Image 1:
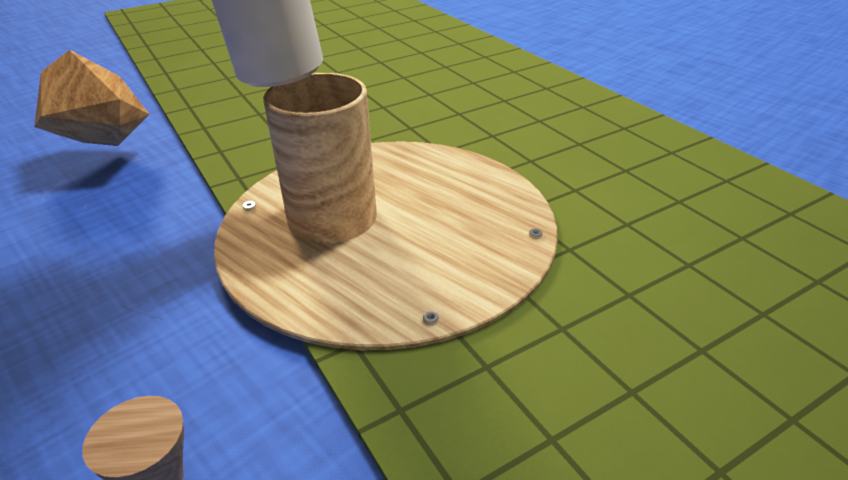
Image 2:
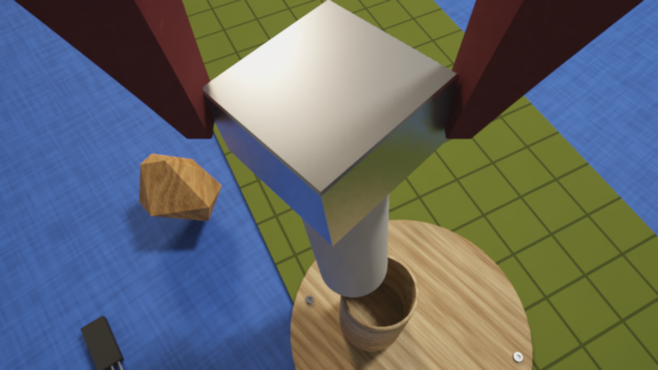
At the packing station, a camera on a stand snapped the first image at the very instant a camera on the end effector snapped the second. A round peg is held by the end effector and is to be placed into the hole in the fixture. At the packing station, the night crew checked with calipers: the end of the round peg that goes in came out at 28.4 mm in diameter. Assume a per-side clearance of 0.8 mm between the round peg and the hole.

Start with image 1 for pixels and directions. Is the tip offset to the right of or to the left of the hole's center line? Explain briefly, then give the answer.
Tip at [281, 72], hole at [315, 92]
Gap along the axis ≈ 3.5 mm
Pushed straight in, it lands at [283, 82]
Its miss has a component of 30.0 px to the left
Scale that way ≈ 3.14 px/mm
Offset = 30.0 / 3.14 = 9.6 mm
Answer: Left
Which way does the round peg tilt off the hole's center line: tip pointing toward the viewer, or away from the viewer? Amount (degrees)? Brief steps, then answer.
Tip at [281, 72]
20 mm back along its center line: [264, 9]
If it were straight, that would be at [270, 9]
The difference has a component of 0.8 px away from the viewer
At about 0.95 px/mm, that's 0.8 / 0.95 = 0.8 mm
Its top leans asin(0.8 / 20) = 2° that way, so its tip points toward the viewer
Answer: Toward, 2°
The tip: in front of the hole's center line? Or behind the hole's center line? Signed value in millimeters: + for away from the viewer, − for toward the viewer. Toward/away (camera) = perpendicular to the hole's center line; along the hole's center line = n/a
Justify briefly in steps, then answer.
Image 1: tip at [281, 72], hole at [315, 92]
Image 2: tip at [353, 265], hole at [380, 290]
Let g be the gap along the axis, d the offset away from image 1's camera, and s the offset to the right in image 1
s ≈ -9.6 mm
In image 1 it looks 7.3 mm out along the axis: 0.92 g + 0.39 d + 0.01 s = 7.3
In image 2 it looks 5.6 mm out along the axis: 0.31 g + 0.83 d + 0.47 s = 5.6
Solving: g = 3.4 mm, d = 10.9 mm
Answer: 10.9
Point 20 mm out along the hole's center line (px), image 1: [306, 28]
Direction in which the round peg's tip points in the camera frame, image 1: [0.13, 0.80, 0.58]
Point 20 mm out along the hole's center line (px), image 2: [385, 274]
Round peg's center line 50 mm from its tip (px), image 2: [344, 209]
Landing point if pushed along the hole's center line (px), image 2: [352, 268]
